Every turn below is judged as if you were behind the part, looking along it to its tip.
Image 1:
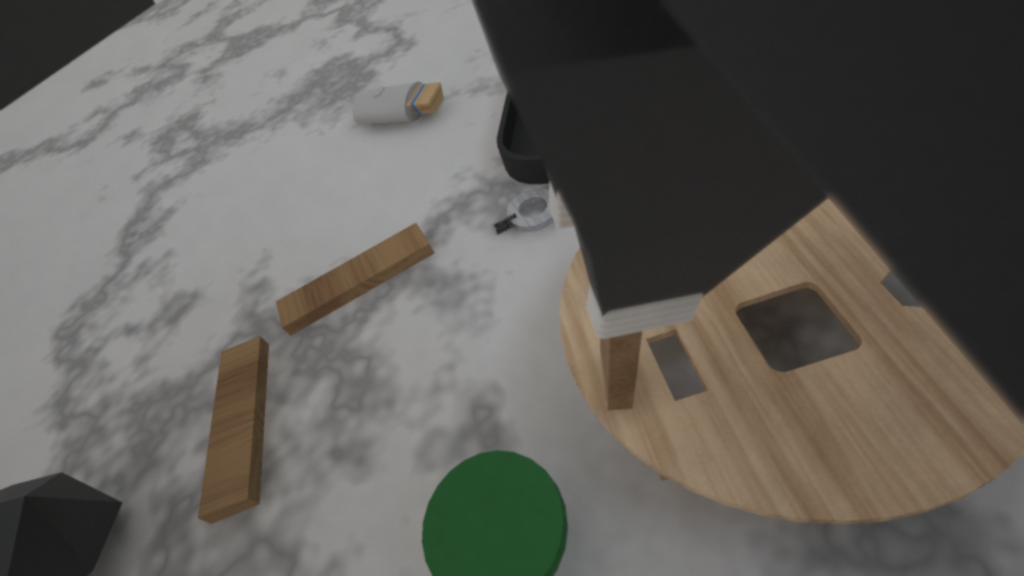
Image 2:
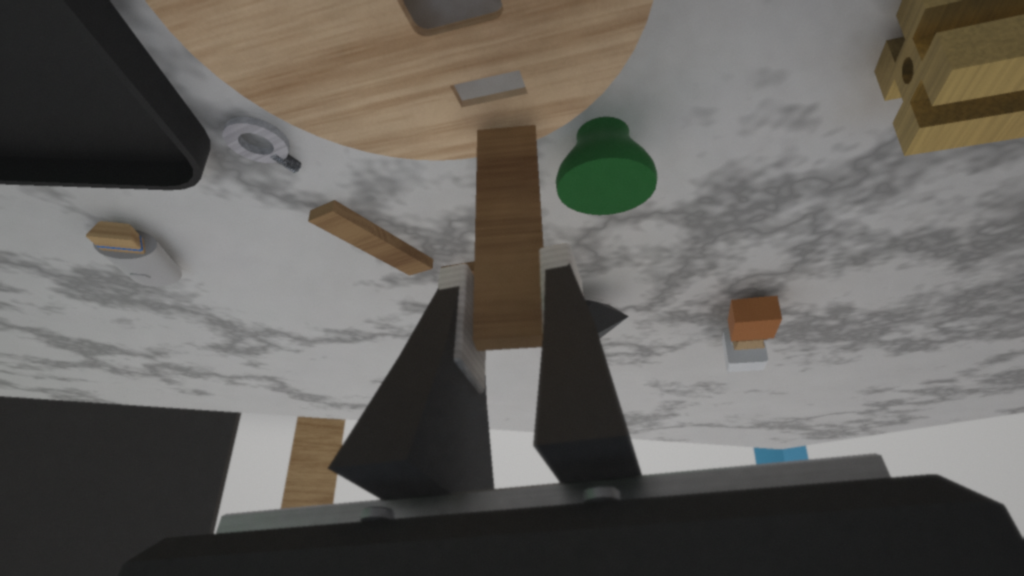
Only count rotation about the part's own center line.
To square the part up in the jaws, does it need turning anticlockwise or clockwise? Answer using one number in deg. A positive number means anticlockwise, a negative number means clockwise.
11.5
